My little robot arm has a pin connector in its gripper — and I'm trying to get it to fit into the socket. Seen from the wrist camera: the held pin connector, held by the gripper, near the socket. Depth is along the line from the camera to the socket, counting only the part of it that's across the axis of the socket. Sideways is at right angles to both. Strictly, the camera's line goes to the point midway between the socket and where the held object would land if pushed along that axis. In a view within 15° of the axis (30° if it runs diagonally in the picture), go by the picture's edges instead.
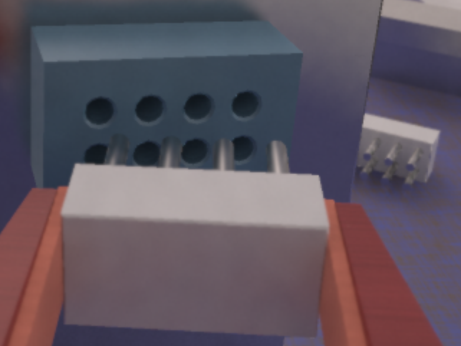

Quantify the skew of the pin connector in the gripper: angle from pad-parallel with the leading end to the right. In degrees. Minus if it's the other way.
0

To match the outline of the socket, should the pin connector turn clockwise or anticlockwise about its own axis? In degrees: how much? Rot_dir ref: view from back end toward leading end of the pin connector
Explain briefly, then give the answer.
Across its leading end, its midline runs from [111, 165] to [281, 173]
Matched to the socket, that would run from [111, 162] to [281, 175]
So it's rolled about 2° anticlockwise
=> 2° clockwise

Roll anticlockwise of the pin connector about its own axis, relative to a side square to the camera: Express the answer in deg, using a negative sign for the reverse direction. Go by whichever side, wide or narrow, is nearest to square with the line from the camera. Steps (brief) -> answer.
Across its leading end, its midline runs from [111, 165] to [281, 173]
Square to the camera, that would run from [111, 165] to [281, 173]
So it's rolled about 0°
=> 0

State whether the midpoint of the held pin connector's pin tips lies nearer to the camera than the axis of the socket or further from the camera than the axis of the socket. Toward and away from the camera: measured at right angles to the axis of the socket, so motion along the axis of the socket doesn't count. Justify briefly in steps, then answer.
Leading end at [196, 169], socket at [172, 132]
Gap along the axis ≈ 7.5 mm
Pushed straight in, it lands at [183, 147]
Its miss has a component of 19.1 px further from the camera
Scale that way ≈ 5.35 px/mm
Offset = 19.1 / 5.35 = 3.6 mm
=> Further
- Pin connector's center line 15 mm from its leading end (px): [194, 220]
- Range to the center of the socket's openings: 14.7 cm
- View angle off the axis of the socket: 30°
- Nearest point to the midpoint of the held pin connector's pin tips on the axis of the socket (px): [185, 152]
